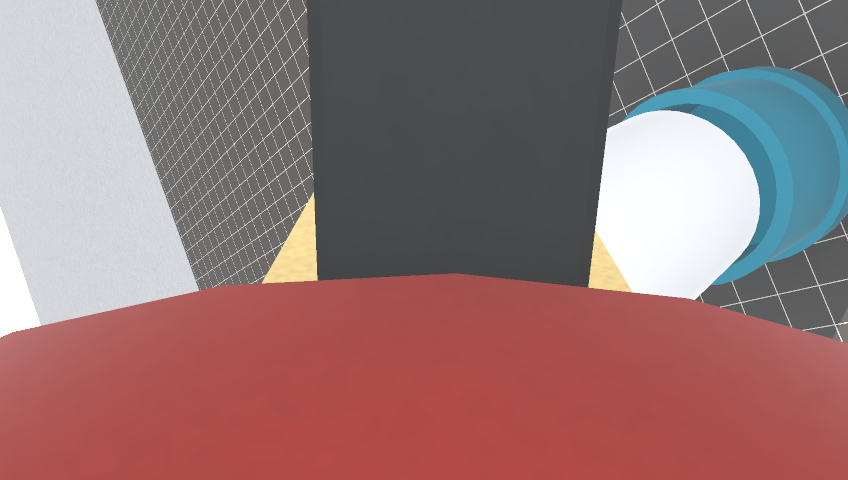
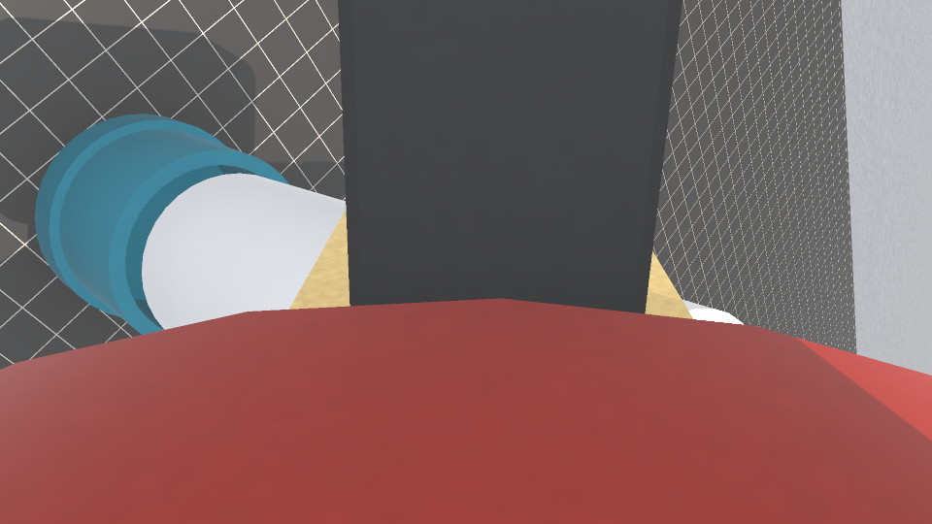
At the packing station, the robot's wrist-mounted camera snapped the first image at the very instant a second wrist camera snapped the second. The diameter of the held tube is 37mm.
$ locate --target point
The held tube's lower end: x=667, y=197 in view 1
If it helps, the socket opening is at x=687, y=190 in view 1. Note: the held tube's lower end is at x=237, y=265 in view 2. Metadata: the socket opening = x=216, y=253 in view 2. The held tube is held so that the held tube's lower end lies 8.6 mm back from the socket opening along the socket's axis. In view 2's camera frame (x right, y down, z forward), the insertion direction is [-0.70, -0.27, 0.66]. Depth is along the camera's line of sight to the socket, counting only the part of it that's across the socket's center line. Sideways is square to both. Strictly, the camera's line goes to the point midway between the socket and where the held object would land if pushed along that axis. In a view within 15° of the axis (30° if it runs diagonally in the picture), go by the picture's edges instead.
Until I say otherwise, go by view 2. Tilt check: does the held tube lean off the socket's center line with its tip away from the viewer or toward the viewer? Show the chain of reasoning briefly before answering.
Tip at x=237, y=265
20 mm back along its center line: x=282, y=288
If it were straight, that would be at x=291, y=295
The difference has a component of 10.7 px toward the viewer
At about 4.41 px/mm, that's 10.7 / 4.41 = 2.4 mm
Its back end leans asin(2.4 / 20) = 7° that way, so its tip points away from the viewer
Answer: Away

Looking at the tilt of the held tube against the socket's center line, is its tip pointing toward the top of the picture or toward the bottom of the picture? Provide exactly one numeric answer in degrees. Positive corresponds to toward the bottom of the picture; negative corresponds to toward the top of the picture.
1

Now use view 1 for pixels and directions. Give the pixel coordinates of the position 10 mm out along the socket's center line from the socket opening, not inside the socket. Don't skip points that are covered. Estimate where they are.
x=664, y=199

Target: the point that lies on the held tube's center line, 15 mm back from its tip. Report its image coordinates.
x=634, y=220

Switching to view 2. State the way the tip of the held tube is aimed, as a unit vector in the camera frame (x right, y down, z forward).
[-0.64, -0.21, 0.74]

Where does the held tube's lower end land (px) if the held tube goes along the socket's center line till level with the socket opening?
x=216, y=253

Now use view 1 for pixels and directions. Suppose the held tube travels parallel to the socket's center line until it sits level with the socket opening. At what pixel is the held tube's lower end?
x=687, y=189
